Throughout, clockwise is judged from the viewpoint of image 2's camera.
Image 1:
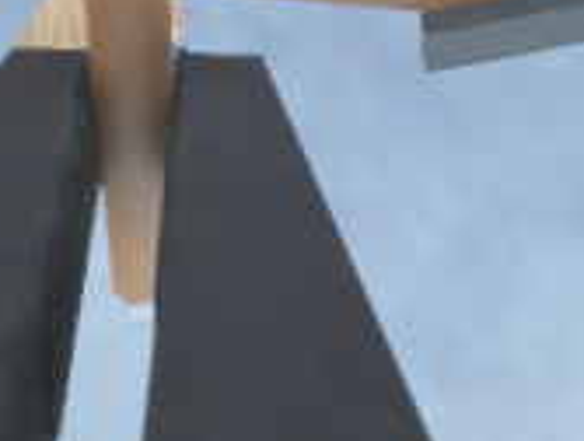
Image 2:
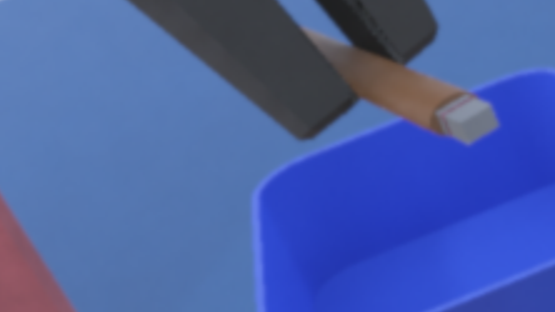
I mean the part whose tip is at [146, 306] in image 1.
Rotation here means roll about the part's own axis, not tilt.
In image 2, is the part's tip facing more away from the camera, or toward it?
toward
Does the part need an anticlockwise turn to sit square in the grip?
yes
